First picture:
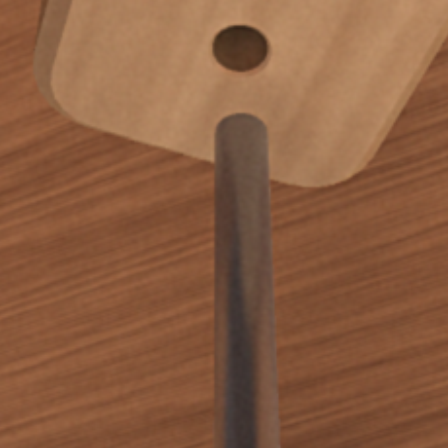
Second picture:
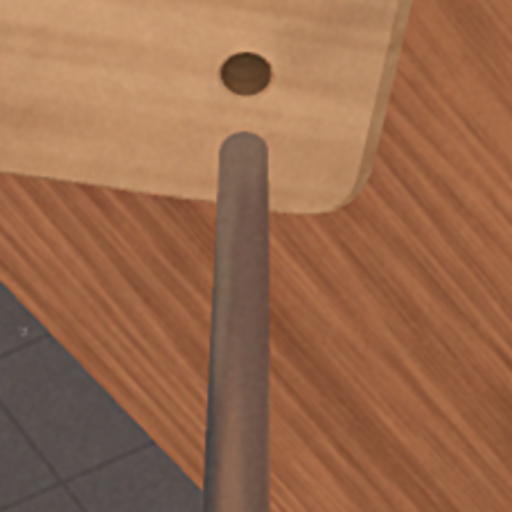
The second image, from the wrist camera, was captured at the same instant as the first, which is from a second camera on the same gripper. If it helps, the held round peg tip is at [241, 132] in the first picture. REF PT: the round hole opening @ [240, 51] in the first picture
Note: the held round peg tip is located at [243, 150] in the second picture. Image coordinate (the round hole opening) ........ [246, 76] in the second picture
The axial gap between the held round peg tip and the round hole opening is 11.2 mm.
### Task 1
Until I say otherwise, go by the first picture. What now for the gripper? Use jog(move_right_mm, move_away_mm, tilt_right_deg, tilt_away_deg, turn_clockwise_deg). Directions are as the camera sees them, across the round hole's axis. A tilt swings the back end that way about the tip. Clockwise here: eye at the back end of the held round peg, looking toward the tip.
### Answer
jog(0.1, 0.1, 0, 0, 0)
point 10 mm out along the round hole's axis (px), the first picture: [242, 123]
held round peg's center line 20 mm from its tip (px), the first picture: [244, 307]
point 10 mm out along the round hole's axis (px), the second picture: [244, 141]
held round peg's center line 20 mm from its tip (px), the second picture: [240, 321]
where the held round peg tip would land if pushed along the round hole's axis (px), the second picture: [245, 77]
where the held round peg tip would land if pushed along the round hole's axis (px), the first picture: [239, 50]
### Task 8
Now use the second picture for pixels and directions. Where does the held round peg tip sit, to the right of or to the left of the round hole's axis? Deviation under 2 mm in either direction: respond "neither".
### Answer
neither
